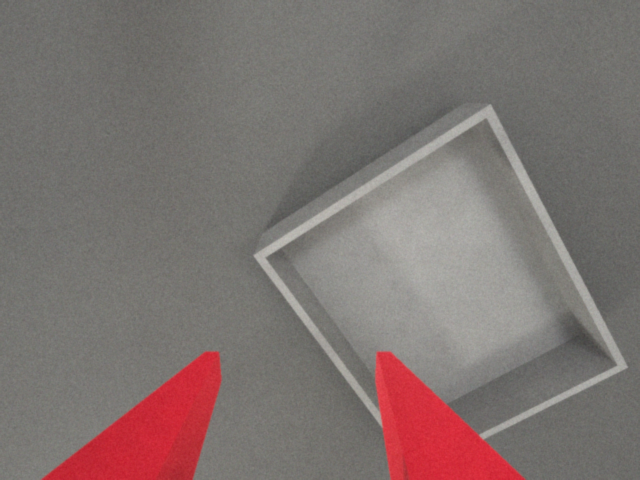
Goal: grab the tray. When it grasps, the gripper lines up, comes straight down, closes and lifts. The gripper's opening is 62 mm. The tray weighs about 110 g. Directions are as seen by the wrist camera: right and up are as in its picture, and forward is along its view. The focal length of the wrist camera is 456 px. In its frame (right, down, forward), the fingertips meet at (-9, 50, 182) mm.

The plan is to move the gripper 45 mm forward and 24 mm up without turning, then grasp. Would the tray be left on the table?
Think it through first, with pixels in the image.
Open fingertips: (240, 293) and (365, 293)
Their height above the table: 28 mm
Way in: clear.
The fingers overlap it by 7 mm from their tips.
Width at the pads: 14 mm
Once gripped, the pads press on it head-on.
Weight: about 110 g
Center of mass: (436, 292), 77 mm horizontally from the middle of where it's gripped
The pads can hold that.
Answer: No.
